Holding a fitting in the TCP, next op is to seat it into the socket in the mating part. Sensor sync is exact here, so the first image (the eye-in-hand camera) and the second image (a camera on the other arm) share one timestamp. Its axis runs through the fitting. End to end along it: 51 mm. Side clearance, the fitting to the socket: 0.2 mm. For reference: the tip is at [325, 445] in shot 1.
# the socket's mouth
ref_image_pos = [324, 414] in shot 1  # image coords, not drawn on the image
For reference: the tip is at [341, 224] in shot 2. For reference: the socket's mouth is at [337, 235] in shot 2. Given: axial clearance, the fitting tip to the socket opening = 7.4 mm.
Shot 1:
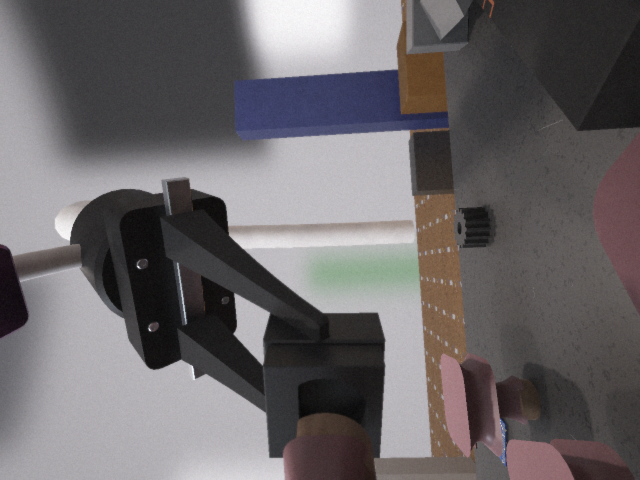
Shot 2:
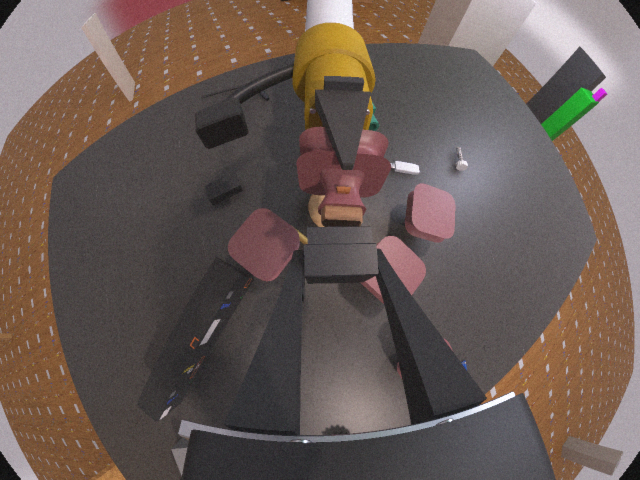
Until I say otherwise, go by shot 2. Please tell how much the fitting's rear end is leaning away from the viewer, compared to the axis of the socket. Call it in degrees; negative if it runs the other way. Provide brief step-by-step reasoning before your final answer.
Tip at [341, 224]
30 mm back along its center line: [342, 180]
If it were straight, that would be at [339, 180]
The difference has a component of 0.3 px away from the viewer
At about 0.76 px/mm, that's 0.3 / 0.76 = 0.4 mm
Its rear end leans asin(0.4 / 30) = 1° that way, so its tip points toward the viewer
So: 1

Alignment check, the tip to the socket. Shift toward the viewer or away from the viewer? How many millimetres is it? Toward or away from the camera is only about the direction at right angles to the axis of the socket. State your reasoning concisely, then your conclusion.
Shot 2: tip at [341, 224], socket at [337, 235]
Shot 1: tip at [325, 445], socket at [324, 414]
Let g be the gap along the axis, d the offset away from shot 2's camera, and s the offset to the right in shot 2
s ≈ 3.1 mm
In shot 2 it looks 6.9 mm out along the axis: 0.96 g - 0.29 d = 6.9
In shot 1 it looks 0.3 mm across the axis (right is positive): 0.99 d - 0.1 s = 0.3
Solving: g = 7.4 mm, d = 0.6 mm
So: 0.6 mm toward

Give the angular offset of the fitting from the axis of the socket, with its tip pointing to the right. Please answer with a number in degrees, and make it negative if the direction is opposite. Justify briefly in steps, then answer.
Tip at [341, 224]
30 mm back along its center line: [342, 180]
If it were straight, that would be at [339, 180]
The difference has a component of 3.0 px to the right
At about 1.54 px/mm, that's 3.0 / 1.54 = 1.9 mm
Its rear end leans asin(1.9 / 30) = 4° that way, so its tip points to the left
So: -4
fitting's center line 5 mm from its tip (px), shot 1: [325, 463]
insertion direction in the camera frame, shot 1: [0.01, -0.31, 0.95]
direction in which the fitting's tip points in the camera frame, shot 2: [-0.05, 0.96, -0.28]
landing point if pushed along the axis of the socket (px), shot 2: [342, 235]
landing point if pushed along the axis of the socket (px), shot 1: [325, 423]

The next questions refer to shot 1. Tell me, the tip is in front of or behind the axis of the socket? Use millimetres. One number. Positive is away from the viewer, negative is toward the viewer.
3.1

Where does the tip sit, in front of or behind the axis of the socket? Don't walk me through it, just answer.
behind

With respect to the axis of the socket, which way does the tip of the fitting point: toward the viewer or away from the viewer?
toward

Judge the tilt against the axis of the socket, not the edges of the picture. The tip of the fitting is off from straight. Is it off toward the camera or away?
toward
